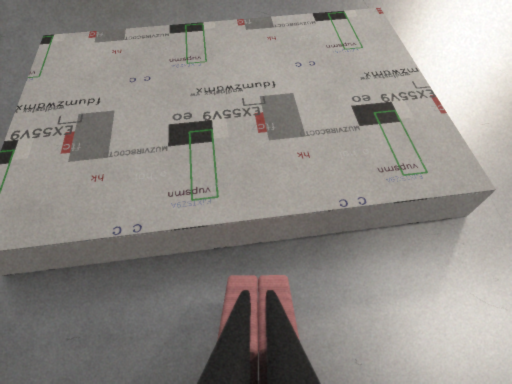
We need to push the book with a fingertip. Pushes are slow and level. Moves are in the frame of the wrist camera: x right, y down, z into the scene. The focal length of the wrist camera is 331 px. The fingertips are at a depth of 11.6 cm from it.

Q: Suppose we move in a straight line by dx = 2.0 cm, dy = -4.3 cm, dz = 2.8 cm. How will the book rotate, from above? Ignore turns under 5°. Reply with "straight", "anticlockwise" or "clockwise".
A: anticlockwise
